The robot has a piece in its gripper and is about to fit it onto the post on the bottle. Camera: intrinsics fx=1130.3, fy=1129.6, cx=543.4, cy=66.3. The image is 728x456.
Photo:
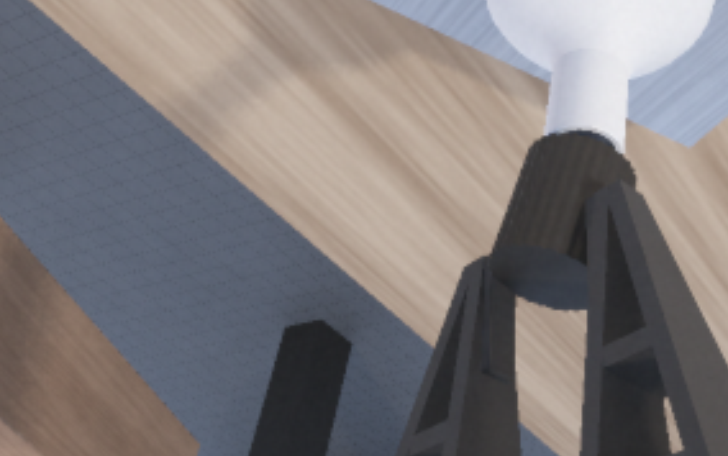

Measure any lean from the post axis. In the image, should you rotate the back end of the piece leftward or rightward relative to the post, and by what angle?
Rightward, 10°

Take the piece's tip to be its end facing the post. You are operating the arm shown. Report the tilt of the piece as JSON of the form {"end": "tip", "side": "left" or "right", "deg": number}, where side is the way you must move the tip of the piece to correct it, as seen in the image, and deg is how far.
{"end": "tip", "side": "left", "deg": 10}

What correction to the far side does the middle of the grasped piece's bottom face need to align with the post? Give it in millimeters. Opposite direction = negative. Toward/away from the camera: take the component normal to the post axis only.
-1.5
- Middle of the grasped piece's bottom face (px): (581, 168)
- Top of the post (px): (583, 150)
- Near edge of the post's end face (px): (585, 125)
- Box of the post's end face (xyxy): [542, 125, 623, 175]
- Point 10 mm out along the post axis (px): (577, 211)
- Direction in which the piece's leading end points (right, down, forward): [0.28, -0.74, 0.61]
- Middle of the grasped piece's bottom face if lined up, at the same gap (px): (581, 161)
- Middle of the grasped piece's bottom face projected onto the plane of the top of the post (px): (582, 157)
